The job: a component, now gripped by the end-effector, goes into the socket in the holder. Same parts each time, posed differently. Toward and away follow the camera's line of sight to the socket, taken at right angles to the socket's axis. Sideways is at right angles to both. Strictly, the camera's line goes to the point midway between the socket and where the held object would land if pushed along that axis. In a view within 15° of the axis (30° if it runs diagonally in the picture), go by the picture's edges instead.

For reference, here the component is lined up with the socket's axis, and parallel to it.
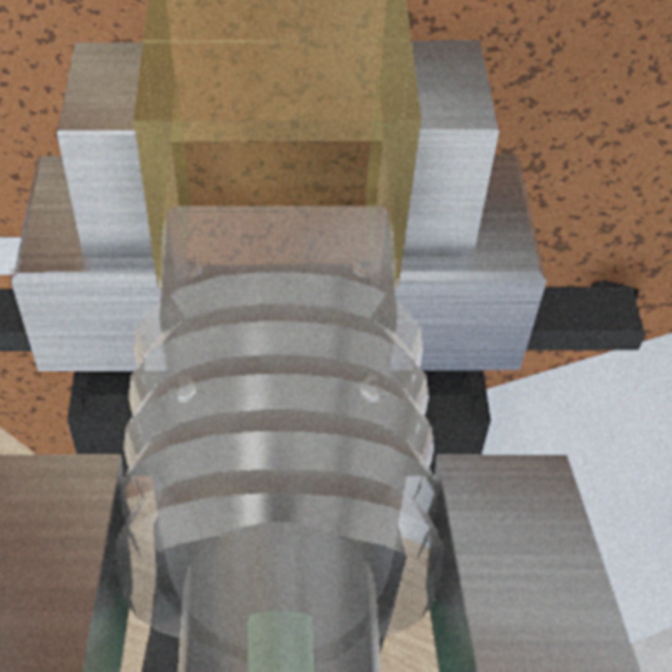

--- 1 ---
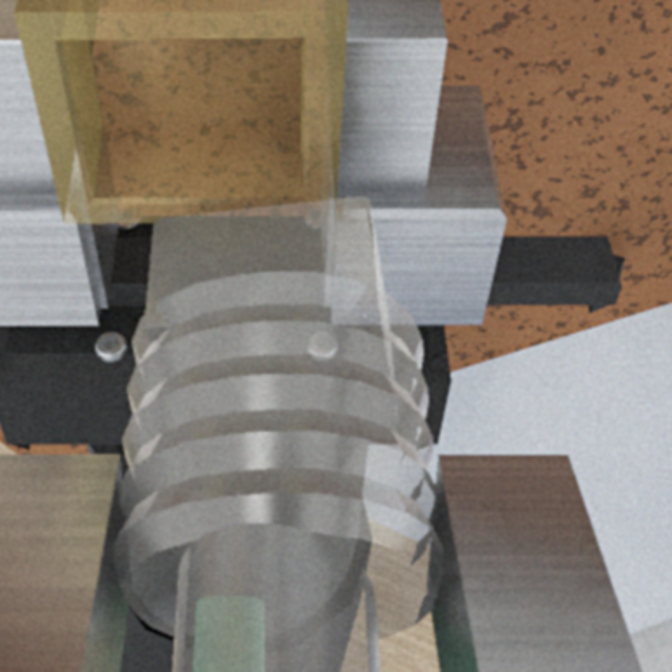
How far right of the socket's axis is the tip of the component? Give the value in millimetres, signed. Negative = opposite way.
11.0
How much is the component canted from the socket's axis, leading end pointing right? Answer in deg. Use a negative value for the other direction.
0
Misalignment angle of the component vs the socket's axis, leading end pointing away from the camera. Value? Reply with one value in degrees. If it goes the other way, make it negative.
0
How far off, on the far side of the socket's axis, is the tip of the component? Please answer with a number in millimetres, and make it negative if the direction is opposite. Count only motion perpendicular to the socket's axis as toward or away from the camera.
20.0
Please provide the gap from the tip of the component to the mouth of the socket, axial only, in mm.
4.8

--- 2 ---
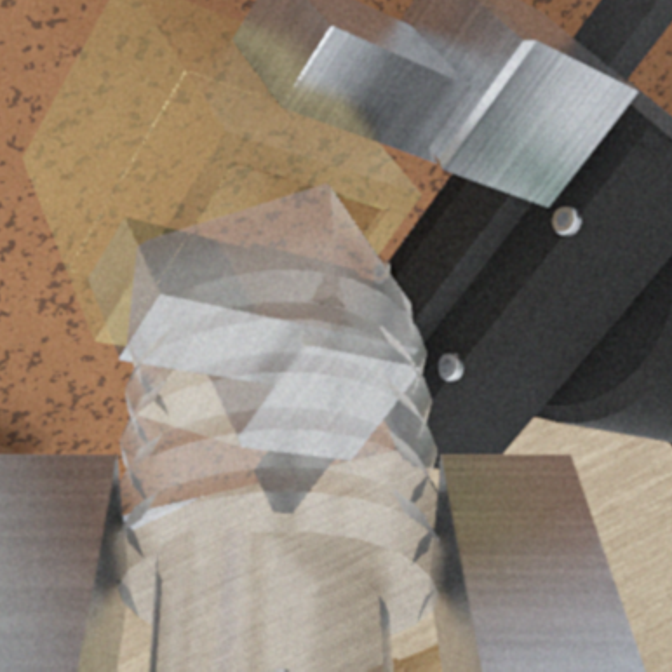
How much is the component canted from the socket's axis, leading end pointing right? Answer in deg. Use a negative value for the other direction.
25
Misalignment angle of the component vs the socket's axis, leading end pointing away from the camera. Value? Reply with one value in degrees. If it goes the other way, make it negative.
0
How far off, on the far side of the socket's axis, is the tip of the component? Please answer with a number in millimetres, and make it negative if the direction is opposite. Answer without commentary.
-6.4
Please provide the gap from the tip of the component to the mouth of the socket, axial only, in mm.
7.5

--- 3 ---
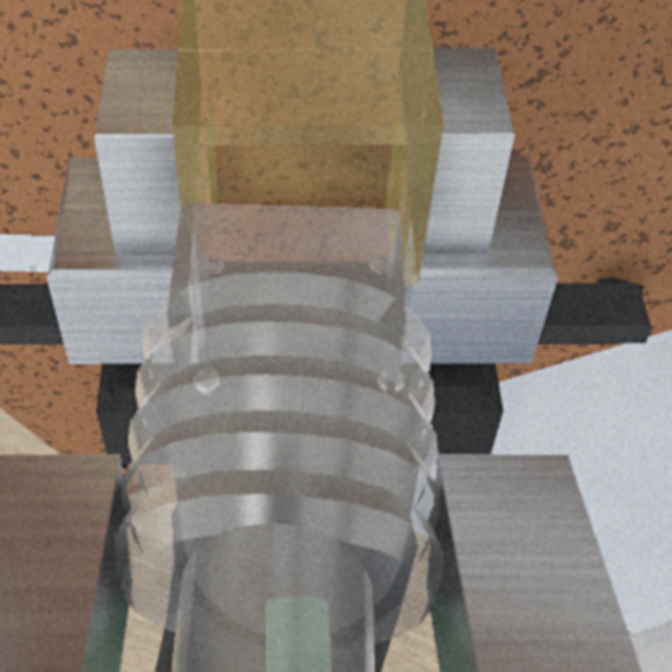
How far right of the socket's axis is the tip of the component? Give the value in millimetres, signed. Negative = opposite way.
-2.2
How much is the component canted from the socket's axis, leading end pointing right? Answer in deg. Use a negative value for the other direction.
2
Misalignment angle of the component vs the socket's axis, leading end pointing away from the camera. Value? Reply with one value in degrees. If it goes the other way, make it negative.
0
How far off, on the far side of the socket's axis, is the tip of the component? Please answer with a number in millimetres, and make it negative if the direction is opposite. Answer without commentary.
-6.4
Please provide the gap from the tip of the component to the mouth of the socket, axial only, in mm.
14.2

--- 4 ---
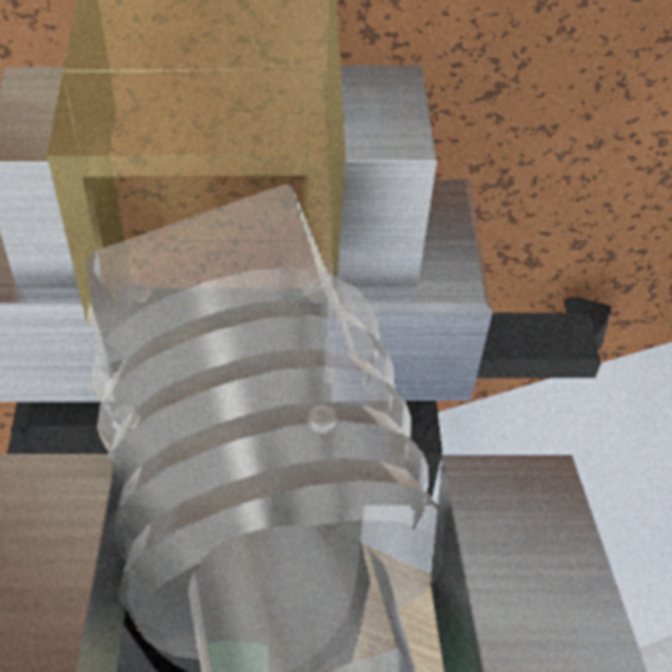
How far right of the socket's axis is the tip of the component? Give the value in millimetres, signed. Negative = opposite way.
2.0
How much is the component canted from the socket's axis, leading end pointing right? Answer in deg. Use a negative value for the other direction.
-13
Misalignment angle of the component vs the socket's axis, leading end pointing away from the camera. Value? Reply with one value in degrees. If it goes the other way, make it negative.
1
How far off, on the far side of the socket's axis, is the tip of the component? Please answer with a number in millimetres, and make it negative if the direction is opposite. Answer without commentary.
0.8
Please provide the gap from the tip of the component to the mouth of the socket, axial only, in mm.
3.4

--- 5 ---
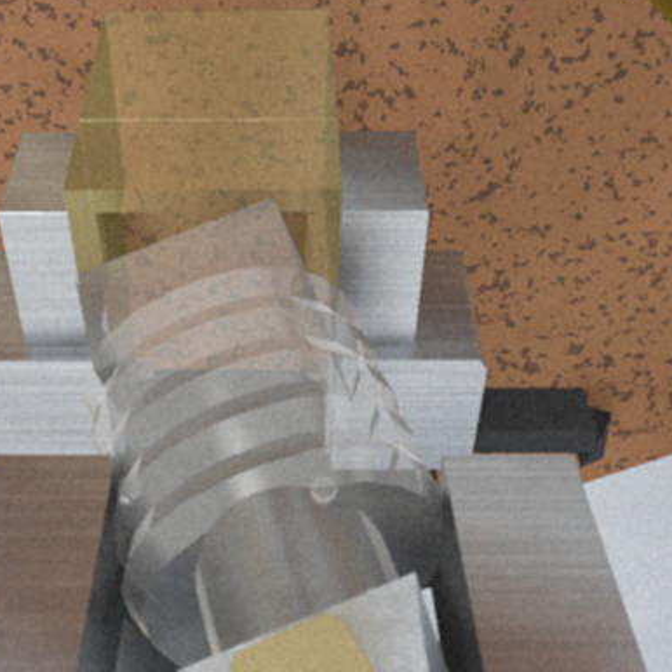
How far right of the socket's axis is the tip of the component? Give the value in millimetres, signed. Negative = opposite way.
-0.7
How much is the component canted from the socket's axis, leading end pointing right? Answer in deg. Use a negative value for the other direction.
-16
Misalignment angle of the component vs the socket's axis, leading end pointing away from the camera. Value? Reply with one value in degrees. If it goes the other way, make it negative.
2
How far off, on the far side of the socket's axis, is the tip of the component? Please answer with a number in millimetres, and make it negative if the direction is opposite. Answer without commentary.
-2.8
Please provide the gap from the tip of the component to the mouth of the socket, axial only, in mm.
4.7

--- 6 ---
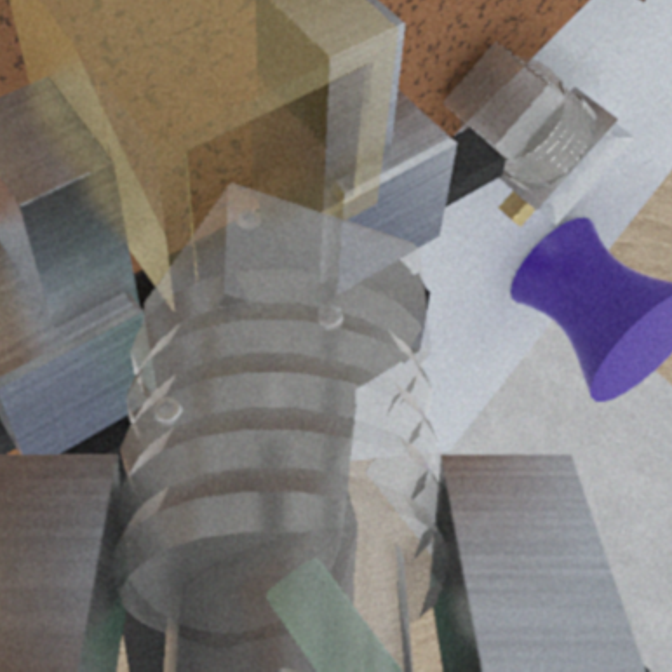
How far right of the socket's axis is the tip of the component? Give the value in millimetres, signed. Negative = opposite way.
-7.7
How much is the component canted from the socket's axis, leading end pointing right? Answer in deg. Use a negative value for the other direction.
30
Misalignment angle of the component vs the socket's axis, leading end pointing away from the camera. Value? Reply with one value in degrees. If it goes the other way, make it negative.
17
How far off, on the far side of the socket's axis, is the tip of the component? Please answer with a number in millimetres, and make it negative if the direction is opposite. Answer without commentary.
1.3
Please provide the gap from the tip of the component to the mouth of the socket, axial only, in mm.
9.1

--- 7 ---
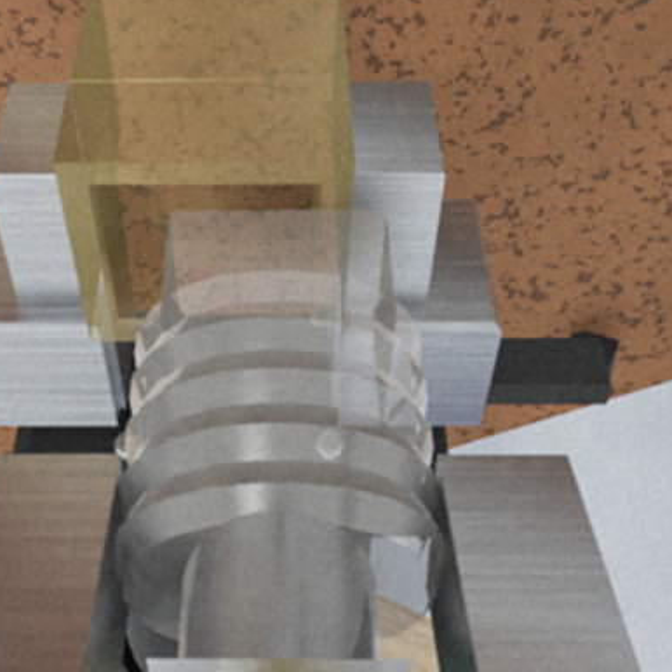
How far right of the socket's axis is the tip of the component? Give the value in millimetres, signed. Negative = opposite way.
8.5
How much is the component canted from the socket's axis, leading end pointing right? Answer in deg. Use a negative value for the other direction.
0
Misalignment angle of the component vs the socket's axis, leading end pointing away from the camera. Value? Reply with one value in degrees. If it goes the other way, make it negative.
0
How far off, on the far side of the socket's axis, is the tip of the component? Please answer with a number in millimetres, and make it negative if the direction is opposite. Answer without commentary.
2.5
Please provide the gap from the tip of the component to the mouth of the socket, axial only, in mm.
0.2
